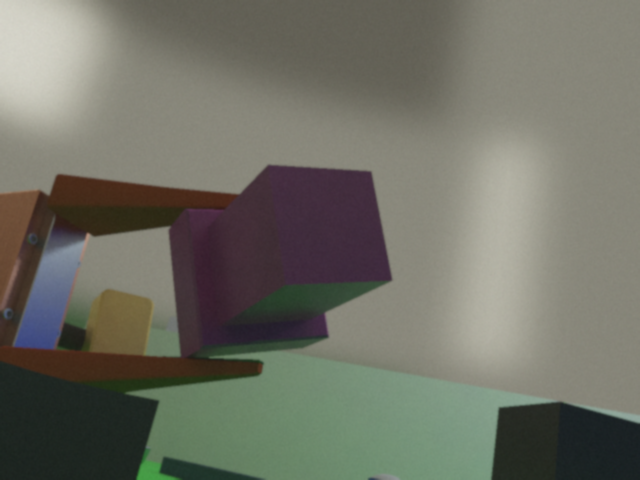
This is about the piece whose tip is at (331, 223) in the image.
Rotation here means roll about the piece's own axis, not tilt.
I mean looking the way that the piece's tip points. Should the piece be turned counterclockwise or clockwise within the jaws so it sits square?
counterclockwise
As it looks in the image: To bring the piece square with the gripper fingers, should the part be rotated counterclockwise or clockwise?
clockwise
